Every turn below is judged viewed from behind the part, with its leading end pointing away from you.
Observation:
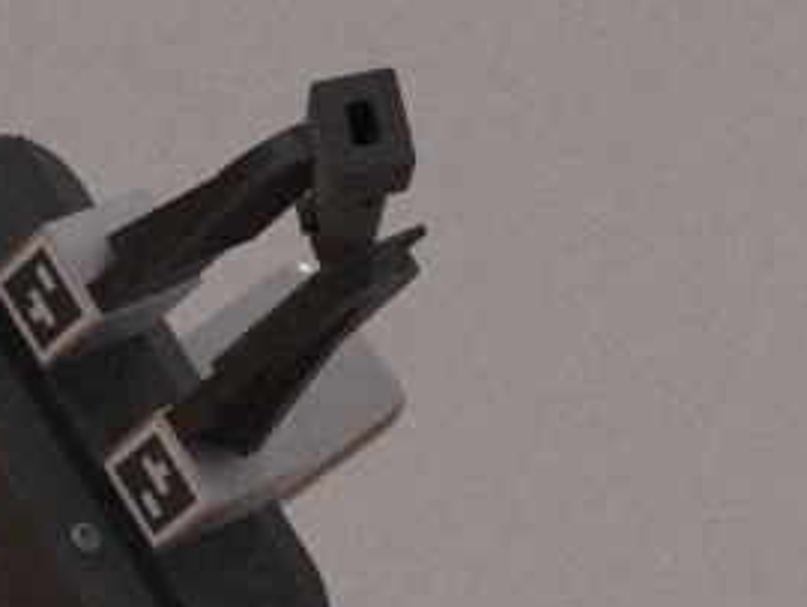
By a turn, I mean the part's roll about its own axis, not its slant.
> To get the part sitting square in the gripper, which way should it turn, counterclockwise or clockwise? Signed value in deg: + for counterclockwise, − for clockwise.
-18
